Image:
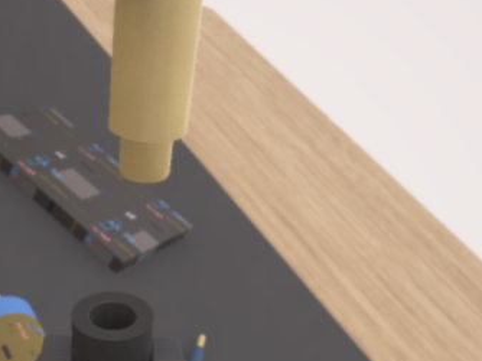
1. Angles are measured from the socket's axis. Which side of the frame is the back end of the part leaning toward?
Right
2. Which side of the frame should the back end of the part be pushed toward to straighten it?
Left
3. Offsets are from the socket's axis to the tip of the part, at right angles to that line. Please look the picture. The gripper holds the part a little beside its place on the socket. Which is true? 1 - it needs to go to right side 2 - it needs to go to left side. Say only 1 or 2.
2
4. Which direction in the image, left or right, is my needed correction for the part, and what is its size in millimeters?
Left, 6.6 mm
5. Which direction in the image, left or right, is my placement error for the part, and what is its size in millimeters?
Right, 6.6 mm
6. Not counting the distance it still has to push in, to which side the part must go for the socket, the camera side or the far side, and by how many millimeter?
To the far side, 2.1 mm.
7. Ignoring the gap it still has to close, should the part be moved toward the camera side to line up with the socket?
No
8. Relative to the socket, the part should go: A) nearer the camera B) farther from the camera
B
